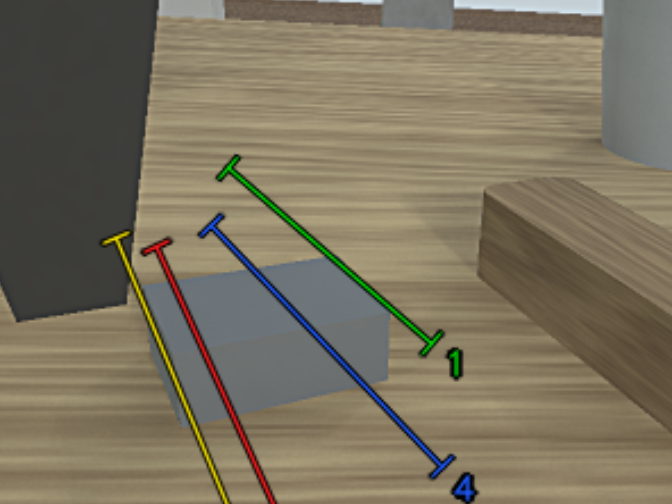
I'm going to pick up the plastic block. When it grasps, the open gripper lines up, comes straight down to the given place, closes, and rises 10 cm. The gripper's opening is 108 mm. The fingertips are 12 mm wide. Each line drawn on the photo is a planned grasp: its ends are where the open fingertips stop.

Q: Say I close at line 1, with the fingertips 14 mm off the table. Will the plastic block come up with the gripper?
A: No.
